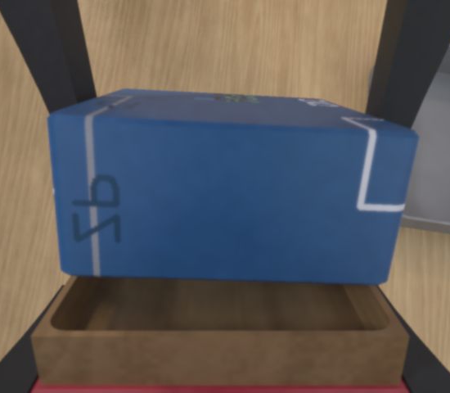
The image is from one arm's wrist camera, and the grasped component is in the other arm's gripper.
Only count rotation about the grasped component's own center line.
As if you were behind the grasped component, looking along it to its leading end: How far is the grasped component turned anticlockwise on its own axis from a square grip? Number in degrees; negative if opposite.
7.4
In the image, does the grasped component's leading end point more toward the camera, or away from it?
away
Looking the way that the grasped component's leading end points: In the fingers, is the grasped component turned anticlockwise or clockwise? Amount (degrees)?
anticlockwise, 7.4°
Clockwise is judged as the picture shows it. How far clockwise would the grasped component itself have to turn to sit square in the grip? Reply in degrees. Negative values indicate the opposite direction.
7.4
